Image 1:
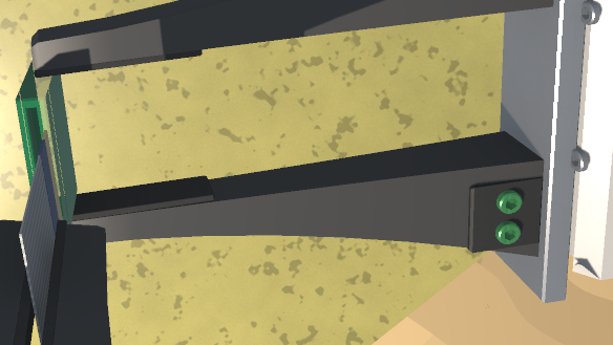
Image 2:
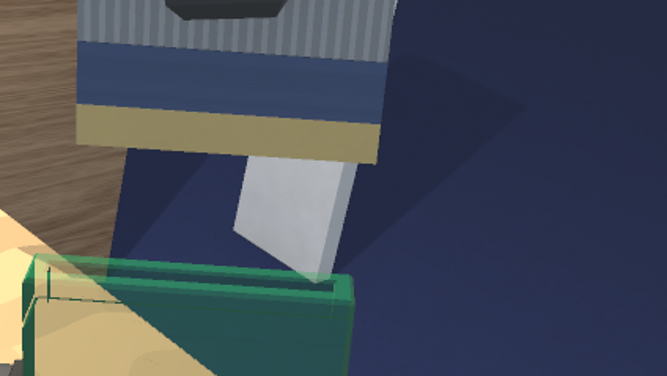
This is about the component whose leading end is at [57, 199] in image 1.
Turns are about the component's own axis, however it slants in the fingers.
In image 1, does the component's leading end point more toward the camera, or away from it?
Away
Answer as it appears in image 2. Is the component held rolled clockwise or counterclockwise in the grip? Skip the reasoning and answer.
Counterclockwise
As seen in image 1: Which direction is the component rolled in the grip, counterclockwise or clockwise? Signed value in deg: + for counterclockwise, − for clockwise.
12
